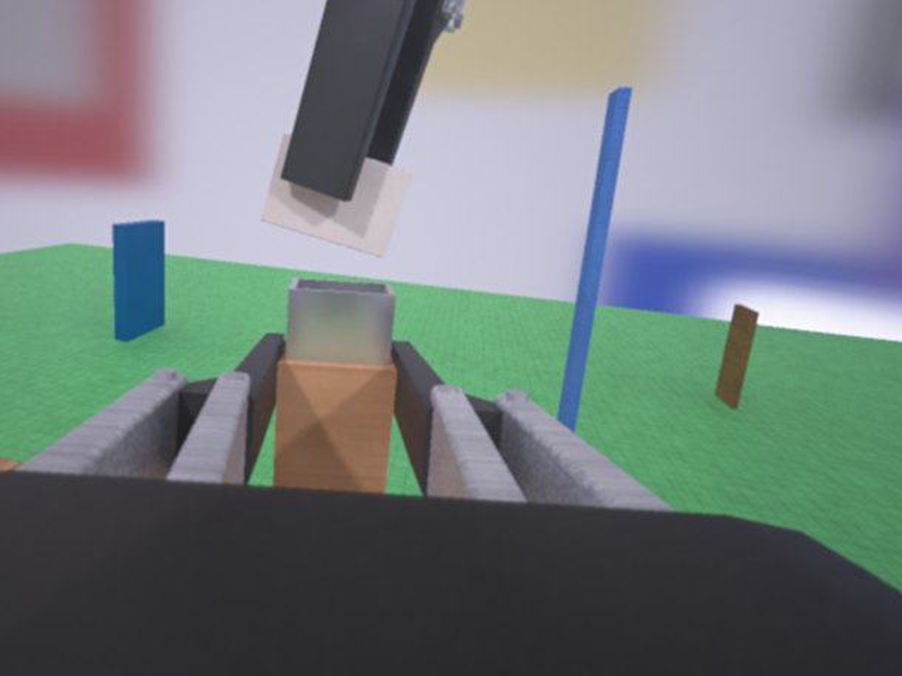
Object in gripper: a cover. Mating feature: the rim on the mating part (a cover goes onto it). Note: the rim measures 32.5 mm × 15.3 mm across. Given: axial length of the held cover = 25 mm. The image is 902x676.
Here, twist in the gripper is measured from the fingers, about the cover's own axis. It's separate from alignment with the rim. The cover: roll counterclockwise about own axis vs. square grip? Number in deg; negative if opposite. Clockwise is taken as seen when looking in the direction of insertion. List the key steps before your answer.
Across its leading end, its midline runs from (265, 214) to (381, 250)
Square in the fingers, that would run from (271, 212) to (379, 254)
So it's rolled about 19° counterclockwise
So: 19
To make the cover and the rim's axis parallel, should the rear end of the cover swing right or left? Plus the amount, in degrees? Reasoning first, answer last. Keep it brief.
Leading end at (323, 232)
10 mm back along its center line: (333, 202)
If it were straight, that would be at (325, 200)
The difference has a component of 7.7 px right
At about 3.26 px/mm, that's 7.7 / 3.26 = 2.4 mm
Its rear end leans asin(2.4 / 10) = 14° that way, so its leading end points left
So: Left, 14 deg
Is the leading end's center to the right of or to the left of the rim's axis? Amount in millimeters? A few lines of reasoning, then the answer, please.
Leading end at (323, 232), rim at (342, 286)
Gap along the axis ≈ 16.6 mm
Pushed straight on, it lands at (320, 284)
Its miss has a component of 21.4 px left
Scale that way ≈ 3.15 px/mm
Offset = 21.4 / 3.15 = 6.8 mm
So: Left, 6.8 mm
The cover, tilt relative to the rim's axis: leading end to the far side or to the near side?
Far side
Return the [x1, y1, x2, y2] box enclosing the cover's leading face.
[260, 210, 383, 258]
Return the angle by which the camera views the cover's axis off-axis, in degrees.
79 deg
